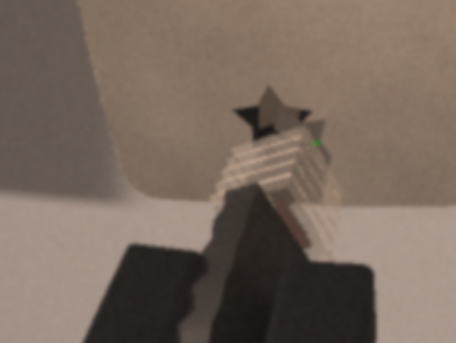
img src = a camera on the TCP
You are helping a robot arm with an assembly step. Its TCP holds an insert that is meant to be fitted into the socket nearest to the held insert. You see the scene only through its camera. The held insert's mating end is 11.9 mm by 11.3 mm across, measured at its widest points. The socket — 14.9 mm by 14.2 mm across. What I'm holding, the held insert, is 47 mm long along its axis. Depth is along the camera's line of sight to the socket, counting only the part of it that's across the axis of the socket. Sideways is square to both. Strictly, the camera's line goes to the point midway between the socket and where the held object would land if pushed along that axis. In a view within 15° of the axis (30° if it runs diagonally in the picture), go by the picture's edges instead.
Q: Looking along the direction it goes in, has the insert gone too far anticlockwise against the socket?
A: Yes

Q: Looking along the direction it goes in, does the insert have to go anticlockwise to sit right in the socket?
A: No

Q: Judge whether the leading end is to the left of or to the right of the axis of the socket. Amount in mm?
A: Right, 5.0 mm

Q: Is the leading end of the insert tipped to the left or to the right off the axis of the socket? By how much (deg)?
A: Right, 2°

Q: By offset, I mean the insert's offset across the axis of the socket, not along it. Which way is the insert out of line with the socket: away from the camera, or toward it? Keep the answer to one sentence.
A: It is out of line toward the camera.

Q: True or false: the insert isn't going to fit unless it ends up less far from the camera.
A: False

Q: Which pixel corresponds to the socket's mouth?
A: (273, 121)

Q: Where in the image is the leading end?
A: (298, 137)

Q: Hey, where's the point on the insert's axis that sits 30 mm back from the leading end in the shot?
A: (258, 276)

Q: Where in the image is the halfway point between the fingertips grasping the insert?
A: (252, 291)

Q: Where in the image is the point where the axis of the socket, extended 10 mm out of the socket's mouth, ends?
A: (262, 156)

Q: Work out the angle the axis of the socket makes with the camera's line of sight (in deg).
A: 36°

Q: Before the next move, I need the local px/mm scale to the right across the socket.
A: 5.5

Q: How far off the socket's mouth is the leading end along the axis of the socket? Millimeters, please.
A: 9.0 mm

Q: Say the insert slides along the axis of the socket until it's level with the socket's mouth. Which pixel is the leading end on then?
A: (305, 107)
